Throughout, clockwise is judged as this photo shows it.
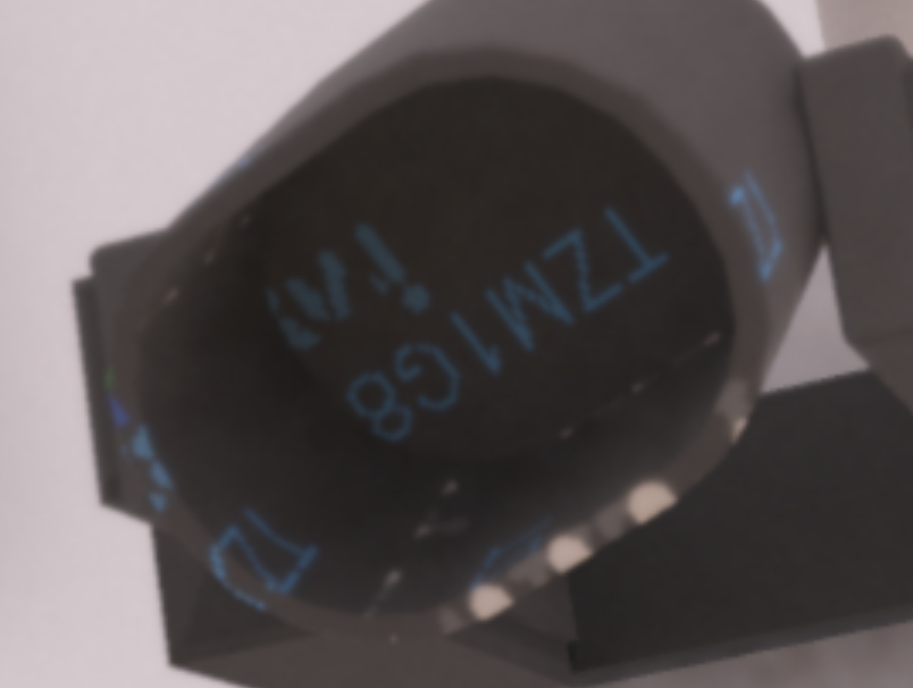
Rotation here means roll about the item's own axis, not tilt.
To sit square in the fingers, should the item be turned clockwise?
yes
